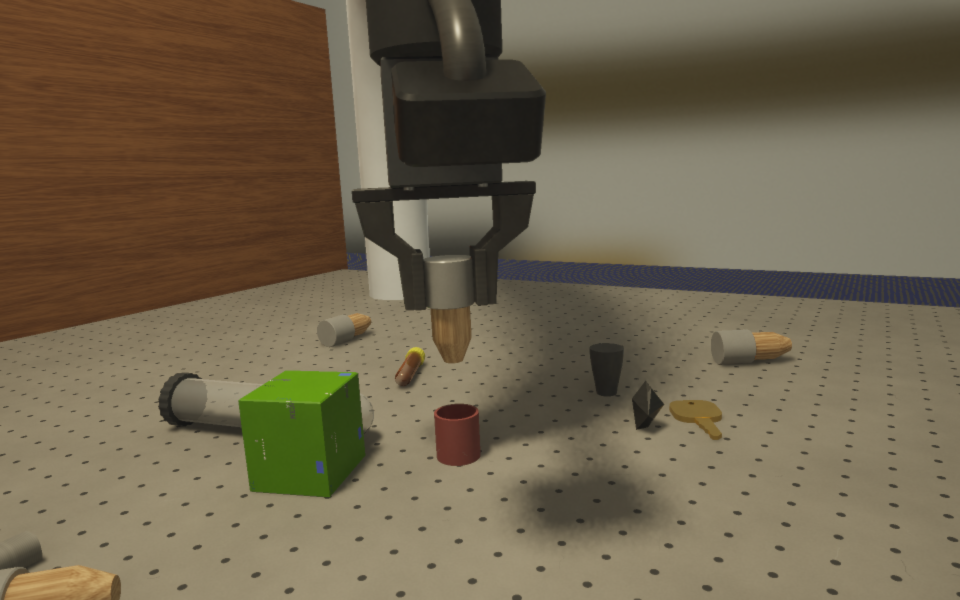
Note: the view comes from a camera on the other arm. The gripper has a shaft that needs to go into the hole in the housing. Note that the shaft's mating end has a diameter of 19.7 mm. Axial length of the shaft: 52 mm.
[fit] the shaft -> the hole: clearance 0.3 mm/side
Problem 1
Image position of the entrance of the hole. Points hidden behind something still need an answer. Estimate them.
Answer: (456, 411)
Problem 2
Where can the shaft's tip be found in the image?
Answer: (453, 360)
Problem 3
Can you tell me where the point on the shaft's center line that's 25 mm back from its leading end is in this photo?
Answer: (450, 312)
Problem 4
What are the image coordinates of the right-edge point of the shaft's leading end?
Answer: (463, 359)
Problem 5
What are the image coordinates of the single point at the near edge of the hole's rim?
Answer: (456, 419)
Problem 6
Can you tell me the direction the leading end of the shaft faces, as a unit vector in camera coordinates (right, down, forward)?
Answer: [0.05, 0.98, 0.21]
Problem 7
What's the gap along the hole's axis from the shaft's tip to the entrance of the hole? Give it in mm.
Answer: 27.4 mm
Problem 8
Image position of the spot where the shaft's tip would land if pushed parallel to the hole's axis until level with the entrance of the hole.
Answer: (456, 411)
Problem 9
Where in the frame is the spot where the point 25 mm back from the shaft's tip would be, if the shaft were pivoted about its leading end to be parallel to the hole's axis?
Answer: (451, 312)
